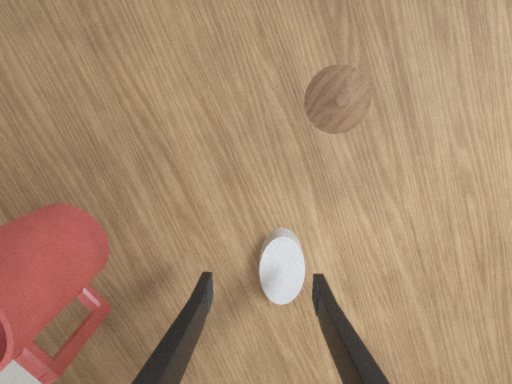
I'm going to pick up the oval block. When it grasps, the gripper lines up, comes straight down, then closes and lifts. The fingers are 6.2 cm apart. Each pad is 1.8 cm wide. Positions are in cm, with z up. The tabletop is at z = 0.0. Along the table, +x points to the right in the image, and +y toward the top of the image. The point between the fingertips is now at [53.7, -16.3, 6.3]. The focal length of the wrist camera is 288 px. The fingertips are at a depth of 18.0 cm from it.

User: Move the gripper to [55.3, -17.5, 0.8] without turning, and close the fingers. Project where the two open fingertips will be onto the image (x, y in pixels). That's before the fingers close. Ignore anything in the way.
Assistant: [244, 258] and [320, 259]

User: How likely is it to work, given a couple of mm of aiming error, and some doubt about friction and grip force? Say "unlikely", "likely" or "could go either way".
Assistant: likely

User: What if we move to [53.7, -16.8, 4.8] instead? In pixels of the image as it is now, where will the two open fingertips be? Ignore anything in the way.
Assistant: [217, 277] and [308, 279]

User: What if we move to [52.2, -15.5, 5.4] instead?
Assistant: [190, 265] and [286, 266]

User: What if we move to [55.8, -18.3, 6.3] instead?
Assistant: [246, 311] and [343, 313]

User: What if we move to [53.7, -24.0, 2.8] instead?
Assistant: [224, 341] and [300, 342]

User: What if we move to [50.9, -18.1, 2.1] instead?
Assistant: [186, 272] and [265, 273]

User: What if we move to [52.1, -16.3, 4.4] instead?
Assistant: [193, 268] and [283, 269]
